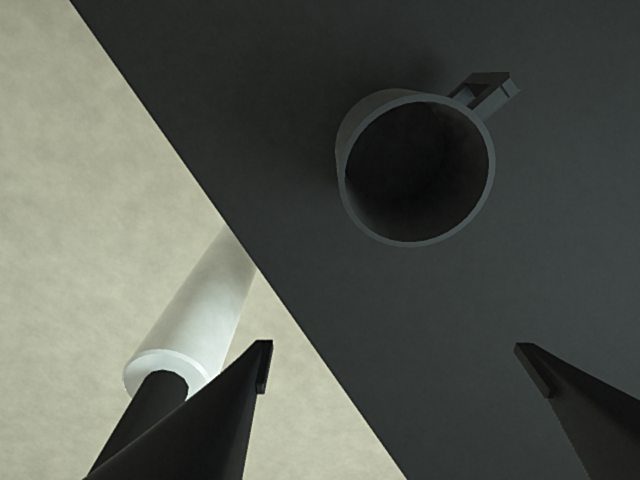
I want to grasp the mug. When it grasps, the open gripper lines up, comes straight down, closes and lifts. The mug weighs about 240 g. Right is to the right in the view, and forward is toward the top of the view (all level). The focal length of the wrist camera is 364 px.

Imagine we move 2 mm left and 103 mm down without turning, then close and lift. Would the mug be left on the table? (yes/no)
yes

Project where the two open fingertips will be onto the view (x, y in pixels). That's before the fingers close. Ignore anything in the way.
(294, 224) and (427, 225)

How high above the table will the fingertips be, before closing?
91 mm
